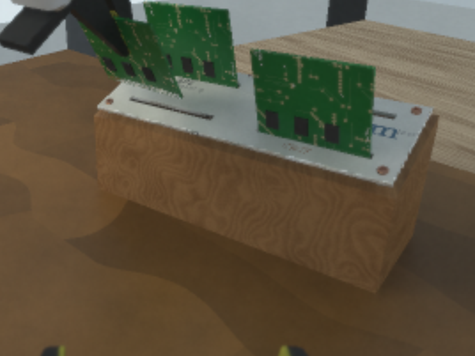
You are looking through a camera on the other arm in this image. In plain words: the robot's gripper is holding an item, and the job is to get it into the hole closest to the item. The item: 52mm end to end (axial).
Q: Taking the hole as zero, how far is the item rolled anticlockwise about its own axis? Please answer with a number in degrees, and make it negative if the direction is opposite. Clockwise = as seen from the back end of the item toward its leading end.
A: -3
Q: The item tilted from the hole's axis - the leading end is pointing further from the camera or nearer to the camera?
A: Further
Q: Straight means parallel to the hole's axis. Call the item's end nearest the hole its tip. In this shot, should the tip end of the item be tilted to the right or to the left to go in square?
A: It should be tilted to the left.
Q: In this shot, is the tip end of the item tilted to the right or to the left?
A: It's tilted to the right.
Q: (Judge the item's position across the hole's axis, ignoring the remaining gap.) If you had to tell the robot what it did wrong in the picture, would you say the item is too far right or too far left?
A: I'd say it's too far left.
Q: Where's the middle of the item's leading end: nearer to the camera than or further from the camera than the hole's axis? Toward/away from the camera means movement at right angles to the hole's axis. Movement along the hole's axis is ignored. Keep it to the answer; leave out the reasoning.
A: Further
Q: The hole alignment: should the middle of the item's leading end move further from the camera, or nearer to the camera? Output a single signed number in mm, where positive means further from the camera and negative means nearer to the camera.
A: -12.6
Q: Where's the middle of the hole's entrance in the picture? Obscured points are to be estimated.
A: (169, 107)
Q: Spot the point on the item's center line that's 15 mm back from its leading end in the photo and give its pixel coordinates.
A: (135, 68)
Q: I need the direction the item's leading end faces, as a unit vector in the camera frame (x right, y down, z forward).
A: [0.38, 0.58, 0.72]
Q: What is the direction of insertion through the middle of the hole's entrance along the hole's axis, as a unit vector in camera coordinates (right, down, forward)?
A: [0.25, 0.73, 0.63]
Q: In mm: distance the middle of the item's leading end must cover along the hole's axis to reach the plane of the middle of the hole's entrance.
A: 8.3 mm
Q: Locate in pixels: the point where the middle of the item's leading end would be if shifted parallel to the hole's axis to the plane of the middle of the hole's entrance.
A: (147, 99)
